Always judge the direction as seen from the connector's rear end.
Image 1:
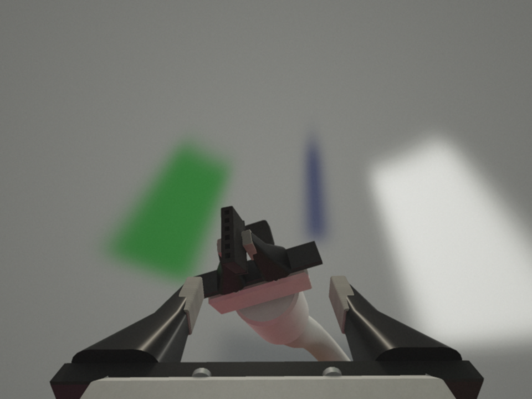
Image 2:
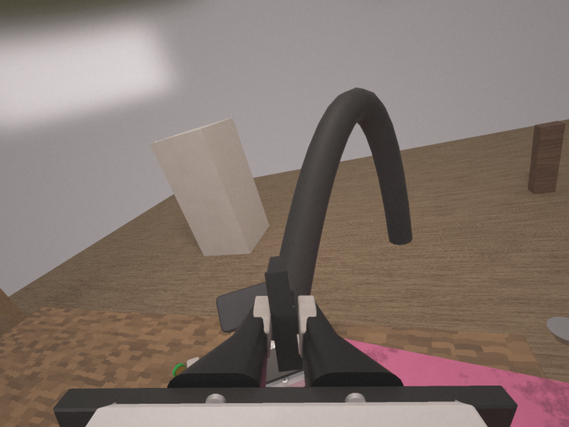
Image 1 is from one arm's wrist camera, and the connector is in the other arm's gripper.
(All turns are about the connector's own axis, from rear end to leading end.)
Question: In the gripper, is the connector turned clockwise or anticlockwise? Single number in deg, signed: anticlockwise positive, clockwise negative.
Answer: 7
